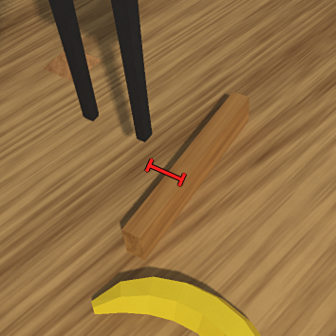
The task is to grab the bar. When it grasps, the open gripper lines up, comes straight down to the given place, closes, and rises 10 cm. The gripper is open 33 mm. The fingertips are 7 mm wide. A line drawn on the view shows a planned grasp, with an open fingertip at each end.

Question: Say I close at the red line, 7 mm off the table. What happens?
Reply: A finger hits the bar on the way in.
